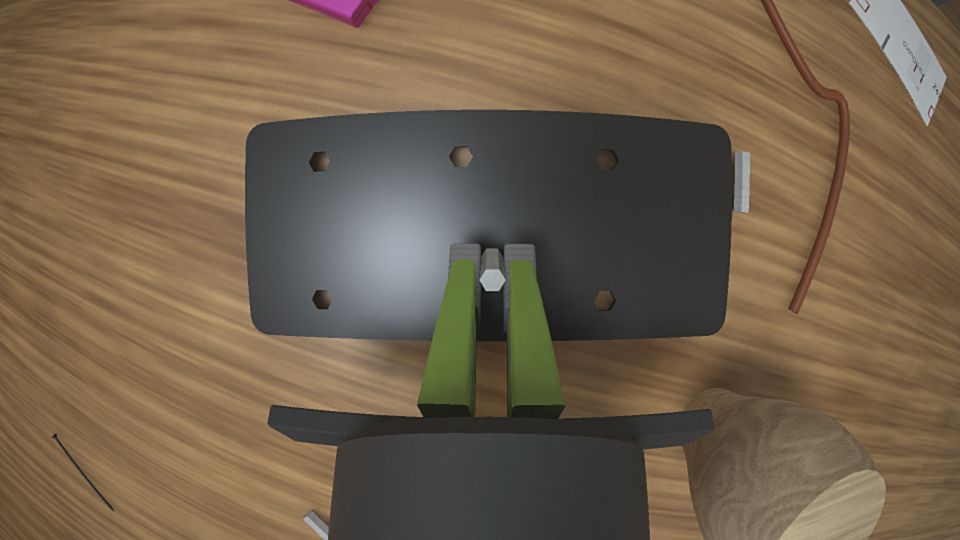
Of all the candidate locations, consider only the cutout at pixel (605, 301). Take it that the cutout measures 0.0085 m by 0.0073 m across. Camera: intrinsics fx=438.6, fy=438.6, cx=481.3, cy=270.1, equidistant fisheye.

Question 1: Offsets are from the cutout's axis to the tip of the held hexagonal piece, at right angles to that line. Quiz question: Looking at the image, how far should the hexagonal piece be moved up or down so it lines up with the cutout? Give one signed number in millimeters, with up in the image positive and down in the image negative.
-16.3 mm

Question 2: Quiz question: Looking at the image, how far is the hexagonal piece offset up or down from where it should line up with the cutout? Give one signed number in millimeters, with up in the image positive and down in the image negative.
+16.3 mm

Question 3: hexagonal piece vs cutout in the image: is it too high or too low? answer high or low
high

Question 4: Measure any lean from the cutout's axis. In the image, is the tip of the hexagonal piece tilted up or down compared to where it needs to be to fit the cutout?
up

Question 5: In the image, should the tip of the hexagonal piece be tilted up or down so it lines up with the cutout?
down

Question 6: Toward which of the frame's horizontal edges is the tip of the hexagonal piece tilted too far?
Toward the top edge

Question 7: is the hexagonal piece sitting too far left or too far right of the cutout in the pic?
too far left

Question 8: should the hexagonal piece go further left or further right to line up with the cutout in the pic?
further right
